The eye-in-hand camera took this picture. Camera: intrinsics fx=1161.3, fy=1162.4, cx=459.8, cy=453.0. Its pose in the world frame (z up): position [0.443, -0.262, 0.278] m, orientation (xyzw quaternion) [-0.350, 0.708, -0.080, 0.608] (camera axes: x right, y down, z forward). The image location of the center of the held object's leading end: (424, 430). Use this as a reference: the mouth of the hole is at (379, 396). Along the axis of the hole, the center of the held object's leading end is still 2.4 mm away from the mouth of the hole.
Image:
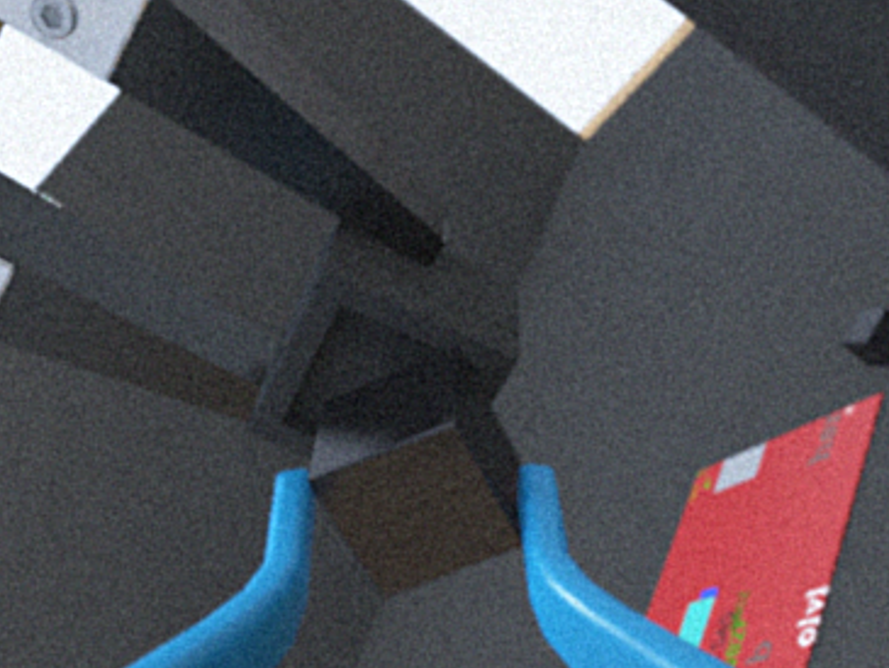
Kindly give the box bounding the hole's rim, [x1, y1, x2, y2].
[280, 303, 482, 481]
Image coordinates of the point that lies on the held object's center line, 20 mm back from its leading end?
(418, 514)
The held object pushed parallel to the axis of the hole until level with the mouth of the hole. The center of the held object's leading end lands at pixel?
(425, 421)
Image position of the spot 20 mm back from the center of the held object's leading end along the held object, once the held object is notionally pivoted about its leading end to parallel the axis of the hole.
(415, 517)
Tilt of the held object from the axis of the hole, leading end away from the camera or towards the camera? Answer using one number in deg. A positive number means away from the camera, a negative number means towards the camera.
2
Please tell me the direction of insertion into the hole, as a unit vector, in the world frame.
[0.98, -0.17, 0.07]
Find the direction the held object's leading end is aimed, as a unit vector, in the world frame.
[0.99, -0.14, 0.06]
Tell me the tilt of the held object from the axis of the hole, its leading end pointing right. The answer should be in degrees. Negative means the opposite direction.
-1
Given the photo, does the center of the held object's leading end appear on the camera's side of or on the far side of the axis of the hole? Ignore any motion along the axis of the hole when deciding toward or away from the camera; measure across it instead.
Far side
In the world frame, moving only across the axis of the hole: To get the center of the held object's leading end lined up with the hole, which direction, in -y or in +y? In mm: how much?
+y, 1 mm
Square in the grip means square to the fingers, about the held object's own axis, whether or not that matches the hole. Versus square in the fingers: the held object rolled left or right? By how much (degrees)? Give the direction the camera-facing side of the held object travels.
Left, 26°
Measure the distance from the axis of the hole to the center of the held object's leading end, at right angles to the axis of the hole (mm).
7 mm
